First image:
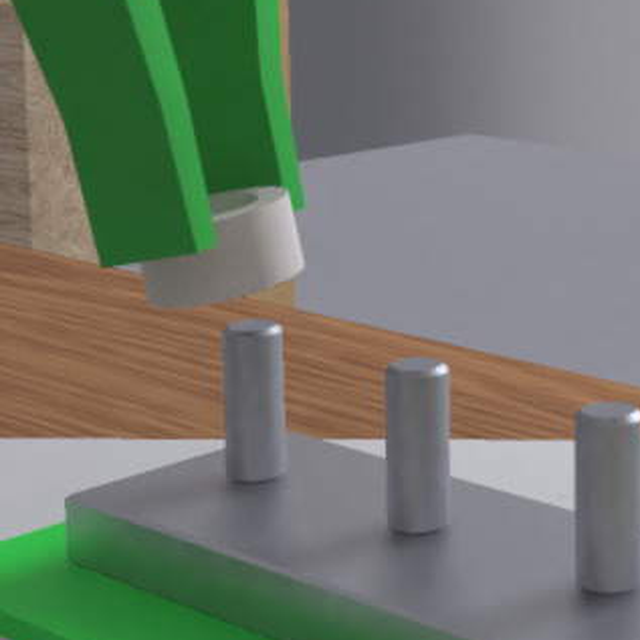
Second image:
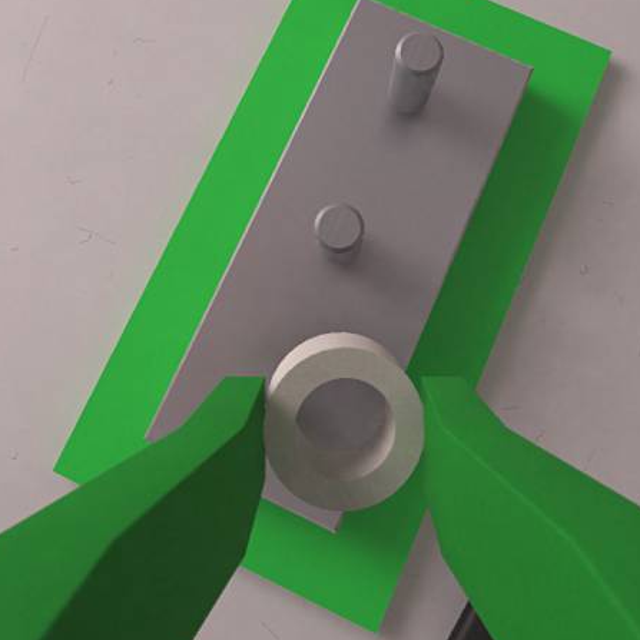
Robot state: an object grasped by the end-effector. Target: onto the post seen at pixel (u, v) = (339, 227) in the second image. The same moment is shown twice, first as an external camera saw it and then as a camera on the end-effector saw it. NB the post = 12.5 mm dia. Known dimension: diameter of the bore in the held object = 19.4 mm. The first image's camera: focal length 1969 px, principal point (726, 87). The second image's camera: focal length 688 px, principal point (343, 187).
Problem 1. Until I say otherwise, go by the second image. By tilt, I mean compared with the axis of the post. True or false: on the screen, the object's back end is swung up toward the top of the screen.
False
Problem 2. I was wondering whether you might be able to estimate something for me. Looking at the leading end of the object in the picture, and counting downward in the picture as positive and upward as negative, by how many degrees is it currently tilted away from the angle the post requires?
-10°
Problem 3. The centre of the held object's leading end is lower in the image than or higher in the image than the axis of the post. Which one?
lower
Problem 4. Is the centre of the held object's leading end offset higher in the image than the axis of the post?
no
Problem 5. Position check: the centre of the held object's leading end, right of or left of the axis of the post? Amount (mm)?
right, 0.1 mm
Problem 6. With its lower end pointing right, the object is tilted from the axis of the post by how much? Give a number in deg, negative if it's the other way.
-4
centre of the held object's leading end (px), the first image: (227, 283)
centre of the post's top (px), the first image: (416, 364)
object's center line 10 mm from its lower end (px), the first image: (216, 235)
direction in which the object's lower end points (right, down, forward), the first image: [0.17, 0.97, 0.16]
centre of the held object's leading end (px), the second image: (339, 405)
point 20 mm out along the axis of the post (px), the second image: (338, 214)
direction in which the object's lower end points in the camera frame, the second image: [-0.08, 0.03, 1.00]
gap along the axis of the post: 13.8 mm
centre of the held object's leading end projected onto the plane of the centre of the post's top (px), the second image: (339, 398)
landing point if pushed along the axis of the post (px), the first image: (229, 351)
